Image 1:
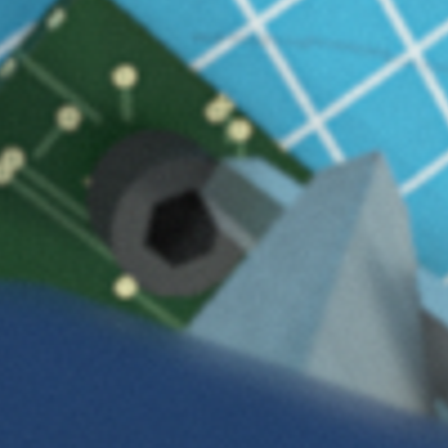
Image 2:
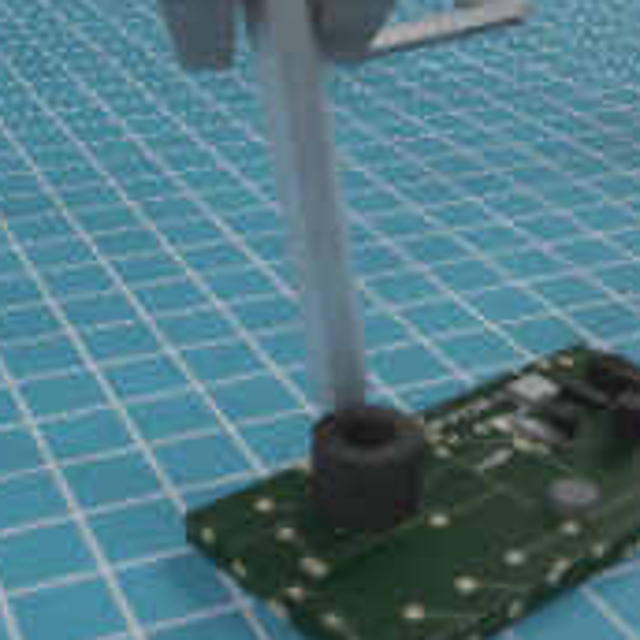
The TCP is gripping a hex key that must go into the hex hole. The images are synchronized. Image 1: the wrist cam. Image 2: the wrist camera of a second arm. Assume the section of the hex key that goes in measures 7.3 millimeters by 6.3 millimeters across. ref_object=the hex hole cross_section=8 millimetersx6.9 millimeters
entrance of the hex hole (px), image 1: (183, 228)
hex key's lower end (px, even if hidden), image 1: (238, 192)
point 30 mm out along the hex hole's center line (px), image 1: (298, 357)
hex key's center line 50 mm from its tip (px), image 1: (423, 337)
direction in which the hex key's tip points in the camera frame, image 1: [-0.28, -0.20, 0.94]
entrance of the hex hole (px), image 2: (367, 432)
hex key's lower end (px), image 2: (343, 398)
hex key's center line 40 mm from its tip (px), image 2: (288, 60)
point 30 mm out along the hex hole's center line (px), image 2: (375, 181)
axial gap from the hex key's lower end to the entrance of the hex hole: 0.16 cm
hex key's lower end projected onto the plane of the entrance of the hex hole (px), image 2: (343, 410)
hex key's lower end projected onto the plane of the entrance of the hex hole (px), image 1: (232, 187)

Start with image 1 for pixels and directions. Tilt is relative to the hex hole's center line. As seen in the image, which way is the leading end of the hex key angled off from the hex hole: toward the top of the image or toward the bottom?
bottom

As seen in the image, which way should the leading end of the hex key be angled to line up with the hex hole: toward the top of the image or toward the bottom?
top

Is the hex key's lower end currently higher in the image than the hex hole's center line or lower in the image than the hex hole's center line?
higher

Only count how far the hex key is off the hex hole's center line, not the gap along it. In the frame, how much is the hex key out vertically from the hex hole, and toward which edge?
3.5 mm, toward the top edge

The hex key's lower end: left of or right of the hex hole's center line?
right

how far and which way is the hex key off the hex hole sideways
5.0 mm right

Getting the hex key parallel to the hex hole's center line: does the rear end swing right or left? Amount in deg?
right, 5 degrees

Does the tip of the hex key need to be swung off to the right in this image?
No.

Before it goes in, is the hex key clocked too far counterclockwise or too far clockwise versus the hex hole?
clockwise

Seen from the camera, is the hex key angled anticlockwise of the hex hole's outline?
No
